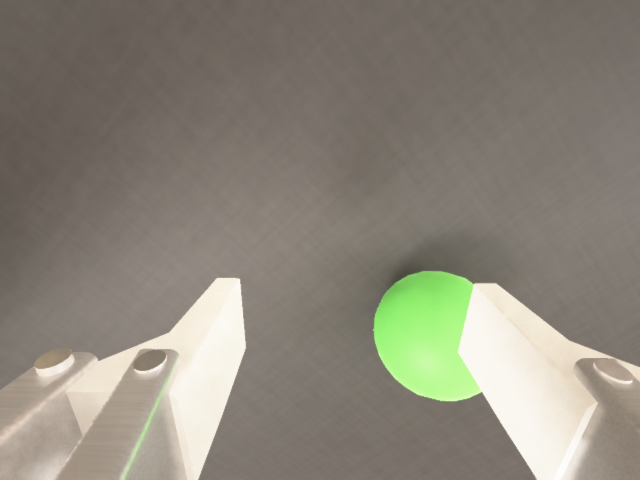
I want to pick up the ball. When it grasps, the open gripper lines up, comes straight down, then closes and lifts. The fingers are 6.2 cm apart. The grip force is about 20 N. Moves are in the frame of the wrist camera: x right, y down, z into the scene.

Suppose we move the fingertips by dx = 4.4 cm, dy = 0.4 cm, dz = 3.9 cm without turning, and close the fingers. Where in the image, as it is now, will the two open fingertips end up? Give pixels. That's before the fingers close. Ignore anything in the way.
[374, 300] and [525, 303]

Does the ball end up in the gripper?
Yes

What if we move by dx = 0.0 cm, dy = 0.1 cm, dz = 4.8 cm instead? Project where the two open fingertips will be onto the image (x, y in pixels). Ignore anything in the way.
[271, 290] and [411, 293]

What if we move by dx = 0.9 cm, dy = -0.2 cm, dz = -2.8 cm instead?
[251, 344] and [590, 351]
